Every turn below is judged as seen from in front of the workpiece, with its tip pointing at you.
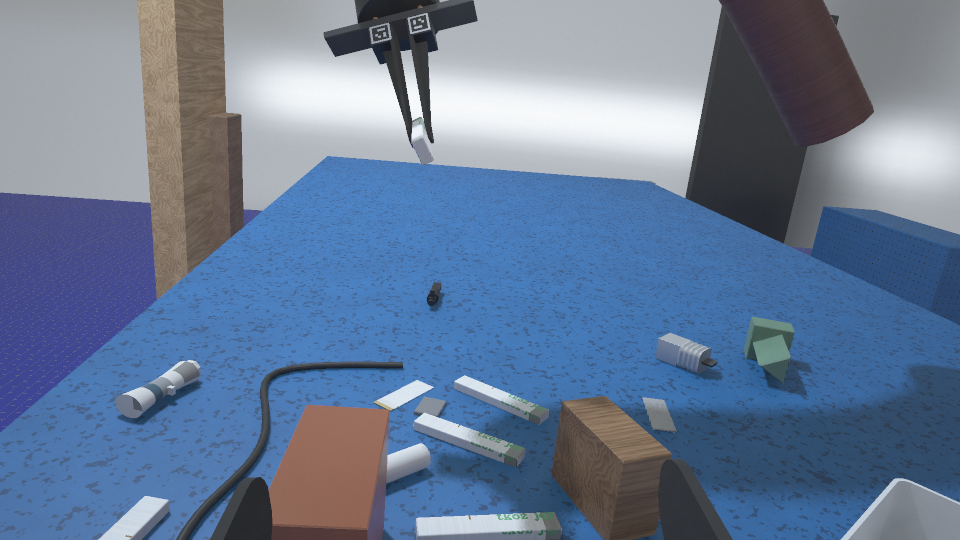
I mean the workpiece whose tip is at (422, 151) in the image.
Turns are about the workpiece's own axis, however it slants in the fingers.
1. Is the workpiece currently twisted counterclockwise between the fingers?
Yes
